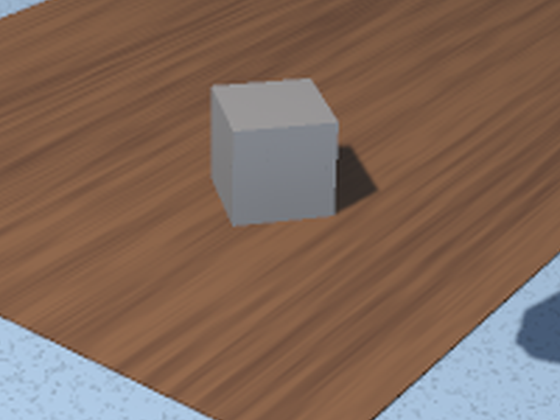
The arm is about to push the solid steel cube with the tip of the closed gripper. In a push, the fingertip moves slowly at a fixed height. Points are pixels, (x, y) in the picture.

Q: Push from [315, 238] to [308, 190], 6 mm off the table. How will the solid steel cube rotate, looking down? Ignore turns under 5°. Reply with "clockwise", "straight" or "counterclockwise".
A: counterclockwise
